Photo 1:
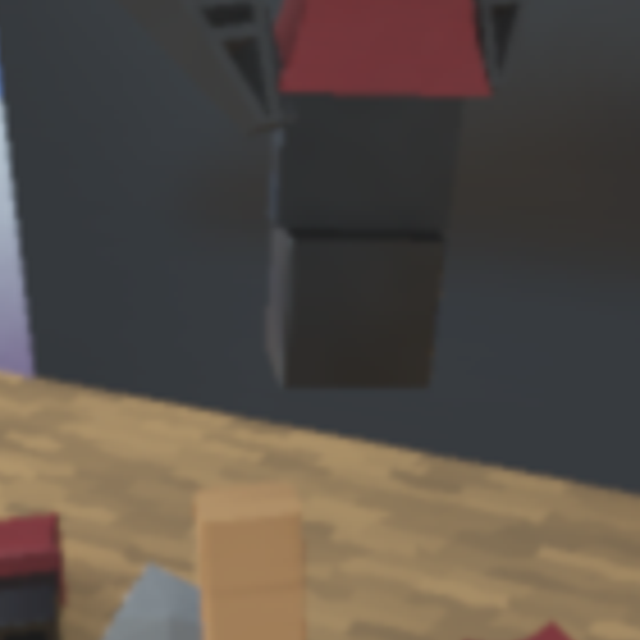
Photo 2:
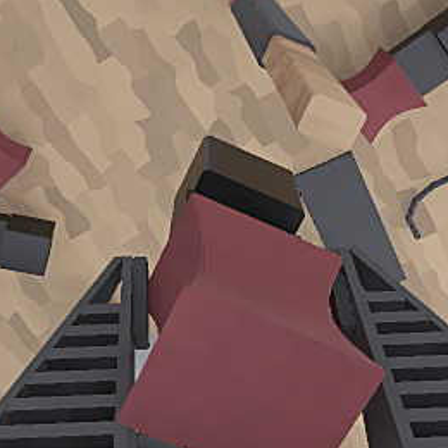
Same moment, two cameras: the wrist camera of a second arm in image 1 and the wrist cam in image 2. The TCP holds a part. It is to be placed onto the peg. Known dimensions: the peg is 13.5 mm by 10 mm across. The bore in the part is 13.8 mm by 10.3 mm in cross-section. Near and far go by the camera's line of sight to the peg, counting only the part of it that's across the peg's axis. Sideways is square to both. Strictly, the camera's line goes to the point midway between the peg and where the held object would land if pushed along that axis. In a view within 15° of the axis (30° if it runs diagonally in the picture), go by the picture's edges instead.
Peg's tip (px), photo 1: (247, 501)
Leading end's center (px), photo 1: (345, 367)
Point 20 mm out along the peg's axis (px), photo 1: (240, 358)
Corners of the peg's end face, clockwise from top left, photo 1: (192, 489), (292, 480), (304, 513), (199, 523)
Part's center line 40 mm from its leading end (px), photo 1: (369, 78)
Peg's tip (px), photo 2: (331, 122)
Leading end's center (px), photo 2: (233, 186)
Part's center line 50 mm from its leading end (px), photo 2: (242, 314)
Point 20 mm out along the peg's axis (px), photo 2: (355, 156)
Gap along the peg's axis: 10 mm
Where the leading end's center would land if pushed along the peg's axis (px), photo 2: (228, 167)
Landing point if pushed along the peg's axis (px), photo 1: (346, 433)
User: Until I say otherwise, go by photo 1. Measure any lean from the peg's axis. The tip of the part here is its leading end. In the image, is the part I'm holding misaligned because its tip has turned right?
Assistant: No
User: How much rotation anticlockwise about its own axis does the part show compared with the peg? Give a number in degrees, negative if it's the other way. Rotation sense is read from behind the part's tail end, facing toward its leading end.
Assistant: -1
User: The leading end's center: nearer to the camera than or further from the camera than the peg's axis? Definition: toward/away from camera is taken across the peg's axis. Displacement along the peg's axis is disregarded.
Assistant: Further
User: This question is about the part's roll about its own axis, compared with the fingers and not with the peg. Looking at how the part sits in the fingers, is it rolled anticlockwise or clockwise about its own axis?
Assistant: Clockwise
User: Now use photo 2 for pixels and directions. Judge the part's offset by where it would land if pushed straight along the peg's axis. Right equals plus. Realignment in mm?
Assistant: 25 mm
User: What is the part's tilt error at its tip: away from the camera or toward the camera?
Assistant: The tip is off by 4° away from the camera.
